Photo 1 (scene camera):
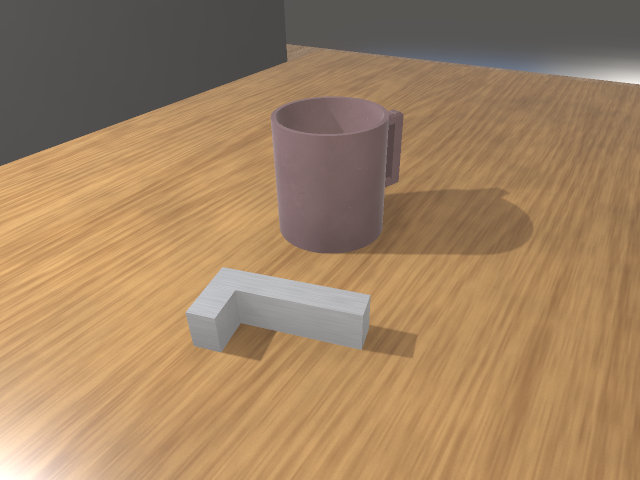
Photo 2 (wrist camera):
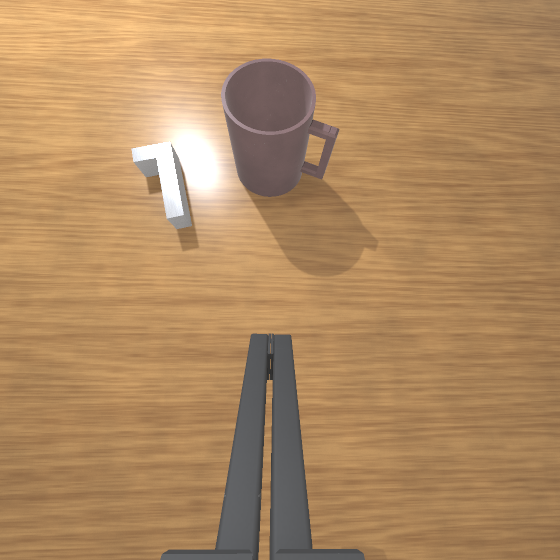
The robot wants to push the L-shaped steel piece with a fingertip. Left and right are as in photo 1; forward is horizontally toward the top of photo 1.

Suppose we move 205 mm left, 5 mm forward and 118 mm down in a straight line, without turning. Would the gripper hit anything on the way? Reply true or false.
true
